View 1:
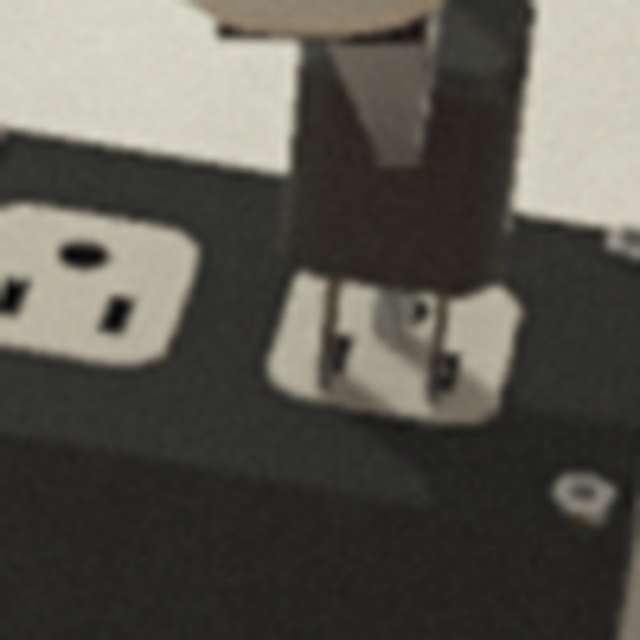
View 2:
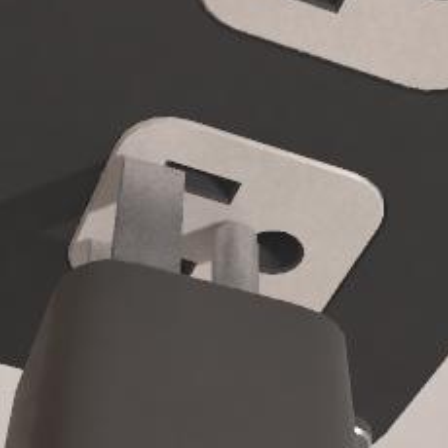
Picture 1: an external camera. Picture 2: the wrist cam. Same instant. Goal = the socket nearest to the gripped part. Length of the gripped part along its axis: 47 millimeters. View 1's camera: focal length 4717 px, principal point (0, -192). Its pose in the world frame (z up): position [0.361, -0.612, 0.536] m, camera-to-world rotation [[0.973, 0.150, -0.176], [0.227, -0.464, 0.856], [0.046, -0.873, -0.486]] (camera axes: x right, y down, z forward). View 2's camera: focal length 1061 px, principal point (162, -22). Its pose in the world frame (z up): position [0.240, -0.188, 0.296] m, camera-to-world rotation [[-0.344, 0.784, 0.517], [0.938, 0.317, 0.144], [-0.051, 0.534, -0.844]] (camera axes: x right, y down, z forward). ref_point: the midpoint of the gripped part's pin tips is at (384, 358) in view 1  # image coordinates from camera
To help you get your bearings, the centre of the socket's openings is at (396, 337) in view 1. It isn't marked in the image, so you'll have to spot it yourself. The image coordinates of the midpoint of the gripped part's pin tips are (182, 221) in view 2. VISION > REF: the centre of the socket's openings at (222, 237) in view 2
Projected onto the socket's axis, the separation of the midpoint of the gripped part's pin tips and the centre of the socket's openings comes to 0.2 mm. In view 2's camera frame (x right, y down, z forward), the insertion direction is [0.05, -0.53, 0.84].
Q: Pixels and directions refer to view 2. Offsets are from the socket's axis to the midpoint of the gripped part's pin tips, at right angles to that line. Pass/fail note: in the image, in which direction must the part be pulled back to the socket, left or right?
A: Right

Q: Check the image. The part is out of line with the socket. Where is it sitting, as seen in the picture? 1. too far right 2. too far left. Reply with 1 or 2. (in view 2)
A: 2

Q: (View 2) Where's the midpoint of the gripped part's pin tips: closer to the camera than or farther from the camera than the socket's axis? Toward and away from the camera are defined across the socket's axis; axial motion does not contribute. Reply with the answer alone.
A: closer

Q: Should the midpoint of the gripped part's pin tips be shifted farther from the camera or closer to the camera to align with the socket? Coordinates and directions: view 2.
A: farther

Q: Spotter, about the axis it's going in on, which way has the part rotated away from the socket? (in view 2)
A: Counterclockwise

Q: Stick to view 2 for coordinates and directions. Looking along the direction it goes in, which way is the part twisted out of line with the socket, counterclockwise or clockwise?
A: It's twisted 3° counterclockwise out of line.

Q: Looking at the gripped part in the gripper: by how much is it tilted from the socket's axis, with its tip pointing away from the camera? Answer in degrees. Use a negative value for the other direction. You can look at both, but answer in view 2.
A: 0
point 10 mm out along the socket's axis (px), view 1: (404, 267)
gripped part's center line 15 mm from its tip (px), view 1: (395, 252)
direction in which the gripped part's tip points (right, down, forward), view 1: [-0.05, 0.87, 0.49]
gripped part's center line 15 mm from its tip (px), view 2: (176, 337)
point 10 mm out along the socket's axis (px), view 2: (221, 312)
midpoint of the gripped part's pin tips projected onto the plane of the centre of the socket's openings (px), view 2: (182, 220)
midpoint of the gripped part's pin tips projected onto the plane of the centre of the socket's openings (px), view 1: (384, 359)
